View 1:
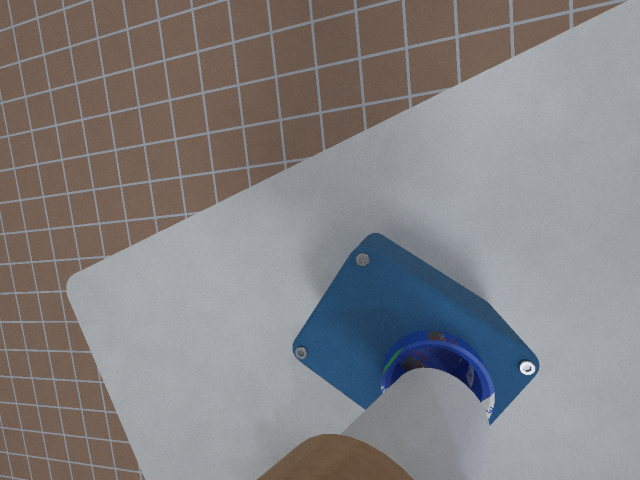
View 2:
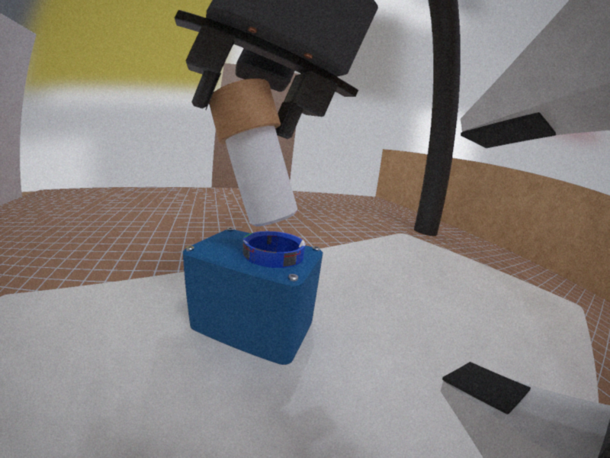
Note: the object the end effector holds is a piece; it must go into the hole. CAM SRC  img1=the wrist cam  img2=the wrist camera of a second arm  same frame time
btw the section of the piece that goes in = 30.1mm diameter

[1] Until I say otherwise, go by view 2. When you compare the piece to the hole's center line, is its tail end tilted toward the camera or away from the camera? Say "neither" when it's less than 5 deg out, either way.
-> neither

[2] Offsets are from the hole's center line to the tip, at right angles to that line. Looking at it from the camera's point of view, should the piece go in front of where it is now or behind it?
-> front

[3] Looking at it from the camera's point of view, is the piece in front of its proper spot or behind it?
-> behind

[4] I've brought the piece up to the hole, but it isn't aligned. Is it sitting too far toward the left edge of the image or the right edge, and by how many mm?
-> The left edge, 1 mm

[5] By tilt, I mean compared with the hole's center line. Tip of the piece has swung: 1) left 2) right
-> 2
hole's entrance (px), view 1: (435, 391)
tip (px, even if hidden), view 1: (437, 414)
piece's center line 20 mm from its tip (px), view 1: (417, 448)
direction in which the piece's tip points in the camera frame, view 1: [0.57, 0.02, 0.82]
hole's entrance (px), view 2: (274, 240)
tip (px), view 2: (274, 218)
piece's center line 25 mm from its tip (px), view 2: (262, 178)
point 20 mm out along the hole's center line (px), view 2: (277, 209)
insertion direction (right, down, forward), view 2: [-0.12, 0.95, 0.29]
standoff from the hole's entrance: 14 mm
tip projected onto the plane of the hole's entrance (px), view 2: (272, 240)
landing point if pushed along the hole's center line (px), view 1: (432, 389)
